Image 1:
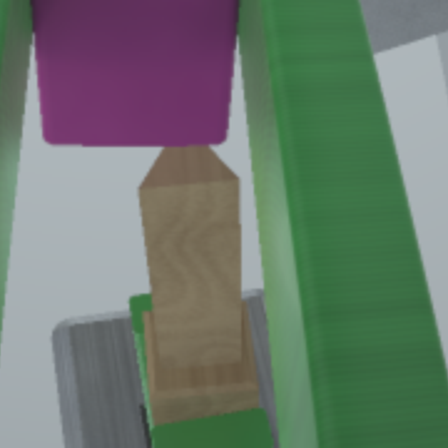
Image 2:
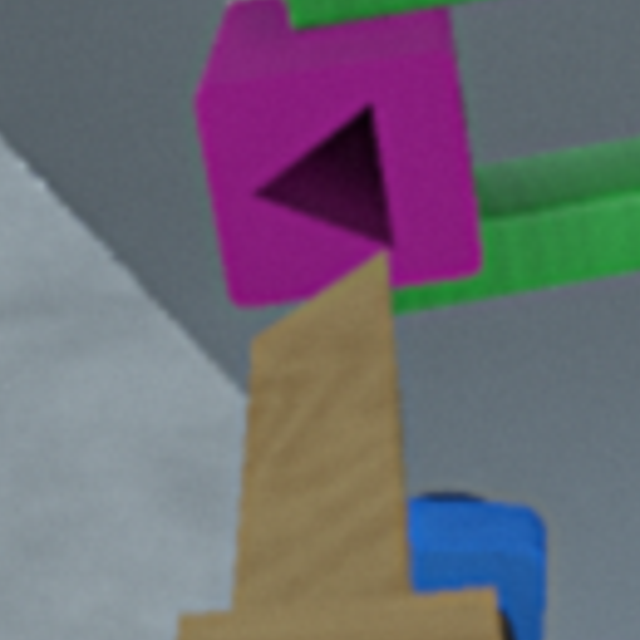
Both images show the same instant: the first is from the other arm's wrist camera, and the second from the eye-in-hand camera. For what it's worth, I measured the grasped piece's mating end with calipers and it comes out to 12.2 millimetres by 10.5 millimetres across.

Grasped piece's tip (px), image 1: (186,161)
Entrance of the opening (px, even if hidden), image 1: (135,69)
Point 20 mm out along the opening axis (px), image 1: (135,169)
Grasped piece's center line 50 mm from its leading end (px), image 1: (198,340)
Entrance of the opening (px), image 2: (339,182)
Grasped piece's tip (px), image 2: (346,329)
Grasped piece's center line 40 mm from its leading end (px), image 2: (350,604)
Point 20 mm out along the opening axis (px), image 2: (332,259)
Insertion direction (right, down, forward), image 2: [0.06, -0.25, 0.97]
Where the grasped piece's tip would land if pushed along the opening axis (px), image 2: (351,253)
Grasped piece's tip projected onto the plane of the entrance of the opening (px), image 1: (191,69)

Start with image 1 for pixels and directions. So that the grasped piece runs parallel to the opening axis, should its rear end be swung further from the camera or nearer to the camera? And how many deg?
Further, 1°

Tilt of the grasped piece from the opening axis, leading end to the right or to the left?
Left

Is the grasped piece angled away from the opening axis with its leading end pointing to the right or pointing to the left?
Left

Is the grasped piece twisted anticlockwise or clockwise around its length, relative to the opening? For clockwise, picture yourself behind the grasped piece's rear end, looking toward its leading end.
Clockwise

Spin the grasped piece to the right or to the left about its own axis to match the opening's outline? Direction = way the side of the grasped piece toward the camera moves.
Left

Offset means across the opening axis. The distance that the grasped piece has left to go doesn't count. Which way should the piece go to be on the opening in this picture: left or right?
left

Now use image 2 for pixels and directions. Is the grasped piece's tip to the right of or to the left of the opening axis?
Right

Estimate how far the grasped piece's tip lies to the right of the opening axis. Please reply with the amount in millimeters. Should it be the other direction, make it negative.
1.4
